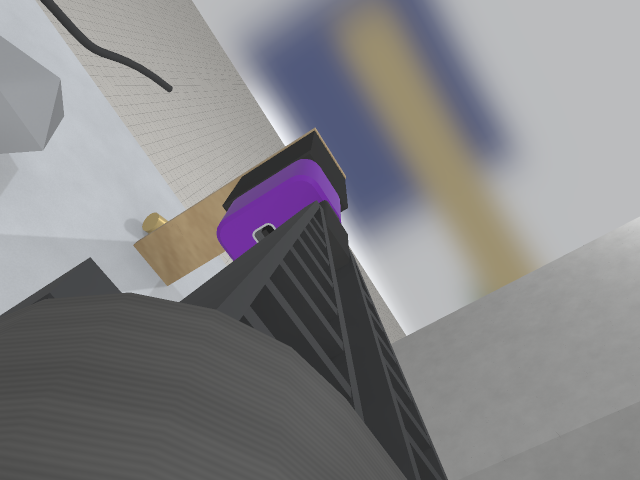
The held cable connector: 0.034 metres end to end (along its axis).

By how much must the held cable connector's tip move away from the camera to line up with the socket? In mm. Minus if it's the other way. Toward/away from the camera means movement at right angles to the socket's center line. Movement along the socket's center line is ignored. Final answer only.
15
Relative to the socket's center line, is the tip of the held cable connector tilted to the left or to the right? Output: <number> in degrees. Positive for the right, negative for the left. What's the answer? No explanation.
0.0
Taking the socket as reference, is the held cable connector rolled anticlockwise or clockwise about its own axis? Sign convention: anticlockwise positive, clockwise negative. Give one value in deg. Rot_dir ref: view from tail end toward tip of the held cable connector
0.0
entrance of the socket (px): (269, 240)
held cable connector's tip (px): (325, 214)
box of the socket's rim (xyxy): [252, 223, 286, 256]
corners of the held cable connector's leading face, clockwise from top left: (309, 208), (326, 198), (341, 221), (324, 231)
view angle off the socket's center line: 23.2°
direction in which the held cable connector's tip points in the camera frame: [0.01, -0.37, 0.93]
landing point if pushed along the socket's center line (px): (325, 213)
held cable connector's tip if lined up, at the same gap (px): (269, 241)
